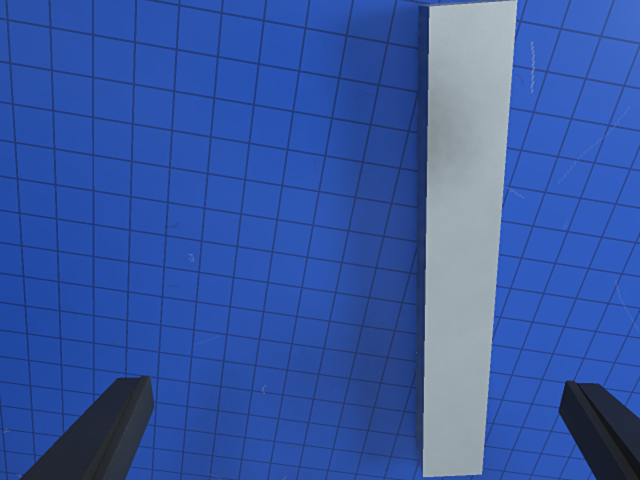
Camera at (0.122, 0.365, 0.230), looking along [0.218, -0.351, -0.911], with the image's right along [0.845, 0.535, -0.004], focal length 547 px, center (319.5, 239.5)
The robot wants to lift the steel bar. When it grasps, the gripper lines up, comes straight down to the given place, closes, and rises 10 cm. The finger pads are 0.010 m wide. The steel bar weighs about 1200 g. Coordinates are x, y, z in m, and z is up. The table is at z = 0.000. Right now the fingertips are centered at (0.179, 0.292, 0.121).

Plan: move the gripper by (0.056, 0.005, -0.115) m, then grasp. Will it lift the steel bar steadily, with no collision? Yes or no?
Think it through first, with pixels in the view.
Open fingertips: (337, 270) and (559, 272)
Their height above the table: 0.006 m
Way in: clear.
The fingers overlap it by 0.018 m from their tips.
Width at the pads: 0.030 m
Once gripped, the pads press on it about 5° from head-on.
Weight: about 1200 g
Center of mass: (454, 272), 0.002 m horizontally from the middle of where it's gripped
The pads can hold that.
Answer: Yes
